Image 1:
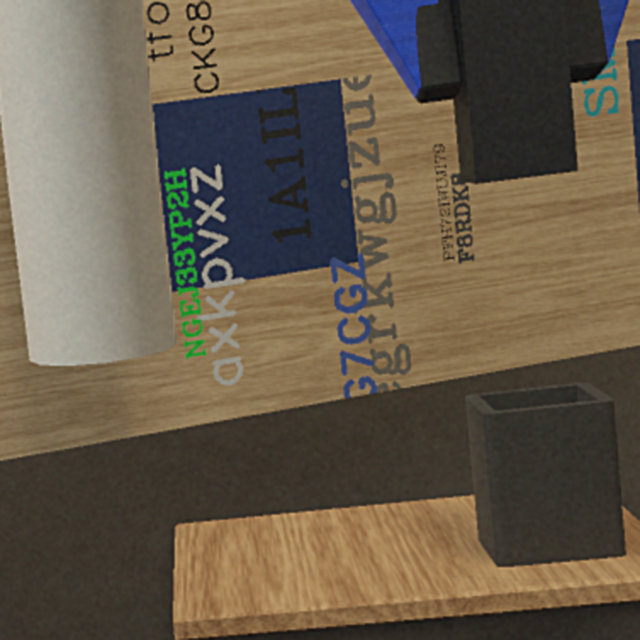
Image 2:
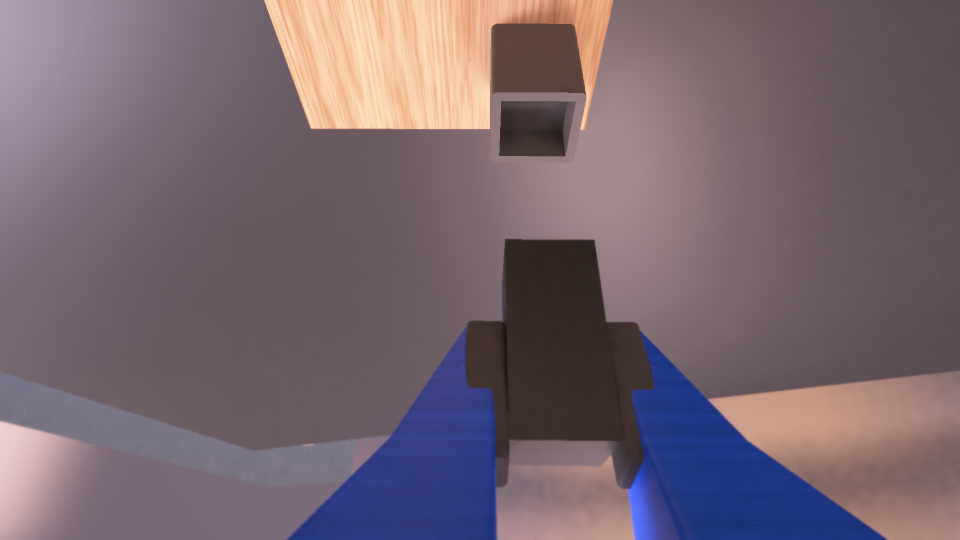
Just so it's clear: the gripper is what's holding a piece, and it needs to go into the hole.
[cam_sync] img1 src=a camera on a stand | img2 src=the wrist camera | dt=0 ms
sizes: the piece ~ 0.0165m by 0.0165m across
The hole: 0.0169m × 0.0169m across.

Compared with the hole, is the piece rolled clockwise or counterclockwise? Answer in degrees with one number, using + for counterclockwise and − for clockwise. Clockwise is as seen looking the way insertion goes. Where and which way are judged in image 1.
0
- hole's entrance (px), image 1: [536, 397]
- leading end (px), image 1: [517, 176]
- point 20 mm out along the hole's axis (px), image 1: [527, 285]
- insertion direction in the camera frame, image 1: [0.14, 0.98, 0.14]
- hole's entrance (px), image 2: [535, 130]
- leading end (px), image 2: [545, 264]
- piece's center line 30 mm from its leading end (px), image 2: [556, 415]
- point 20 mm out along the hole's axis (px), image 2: [539, 192]
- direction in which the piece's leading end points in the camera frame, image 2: [0.01, -0.84, 0.55]
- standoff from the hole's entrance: 38.9 mm
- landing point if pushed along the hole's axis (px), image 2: [535, 129]
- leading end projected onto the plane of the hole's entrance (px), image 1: [536, 397]
